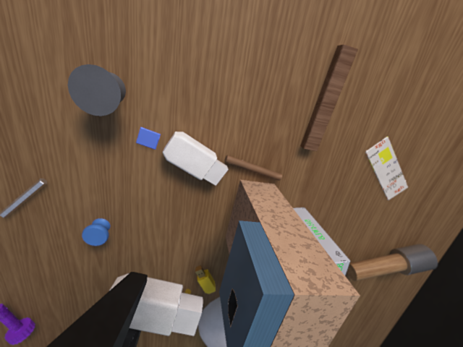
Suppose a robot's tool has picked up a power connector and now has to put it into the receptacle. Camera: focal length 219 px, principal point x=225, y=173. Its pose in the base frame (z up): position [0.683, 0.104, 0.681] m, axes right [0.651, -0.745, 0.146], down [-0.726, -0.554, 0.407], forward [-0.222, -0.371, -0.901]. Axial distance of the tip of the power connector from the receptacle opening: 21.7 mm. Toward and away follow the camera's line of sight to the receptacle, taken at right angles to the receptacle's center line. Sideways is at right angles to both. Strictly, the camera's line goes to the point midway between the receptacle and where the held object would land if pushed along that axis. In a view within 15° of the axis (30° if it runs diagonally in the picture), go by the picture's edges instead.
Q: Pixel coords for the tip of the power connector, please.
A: x=199, y=314

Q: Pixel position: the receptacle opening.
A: x=231, y=305

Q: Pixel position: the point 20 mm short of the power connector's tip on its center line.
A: x=168, y=307

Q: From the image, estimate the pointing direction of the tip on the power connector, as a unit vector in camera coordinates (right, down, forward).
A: [0.96, 0.26, 0.09]

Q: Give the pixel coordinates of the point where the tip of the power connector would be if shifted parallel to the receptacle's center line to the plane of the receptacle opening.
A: x=231, y=314

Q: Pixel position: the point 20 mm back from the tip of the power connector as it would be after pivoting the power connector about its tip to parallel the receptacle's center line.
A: x=167, y=314

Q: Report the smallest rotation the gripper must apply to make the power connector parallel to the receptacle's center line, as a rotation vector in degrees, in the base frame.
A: [8, 5, 4]

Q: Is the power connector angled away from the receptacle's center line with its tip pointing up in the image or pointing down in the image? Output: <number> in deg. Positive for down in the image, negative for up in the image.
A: 10.2

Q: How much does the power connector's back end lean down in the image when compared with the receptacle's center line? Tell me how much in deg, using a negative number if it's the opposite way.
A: -10.2

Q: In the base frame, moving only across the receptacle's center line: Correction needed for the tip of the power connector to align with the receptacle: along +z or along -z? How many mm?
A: 2.9 mm -z

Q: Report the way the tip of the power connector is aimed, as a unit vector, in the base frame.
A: [0.41, -0.90, 0.16]

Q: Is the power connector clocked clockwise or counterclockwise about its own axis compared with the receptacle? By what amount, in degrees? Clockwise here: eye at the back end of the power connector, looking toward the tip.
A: 5.0° counterclockwise

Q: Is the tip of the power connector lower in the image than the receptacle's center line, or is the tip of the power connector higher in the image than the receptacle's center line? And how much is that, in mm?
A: 4.8 mm lower

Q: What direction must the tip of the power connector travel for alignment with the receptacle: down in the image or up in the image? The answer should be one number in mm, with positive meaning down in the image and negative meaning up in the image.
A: -4.8

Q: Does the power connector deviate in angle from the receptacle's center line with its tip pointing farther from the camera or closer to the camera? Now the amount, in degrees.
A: 1.8° closer

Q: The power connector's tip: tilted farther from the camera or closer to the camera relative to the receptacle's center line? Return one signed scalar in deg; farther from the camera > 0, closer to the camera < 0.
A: -1.8

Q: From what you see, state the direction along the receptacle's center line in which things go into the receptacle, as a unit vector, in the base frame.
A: [0.49, -0.87, 0.00]
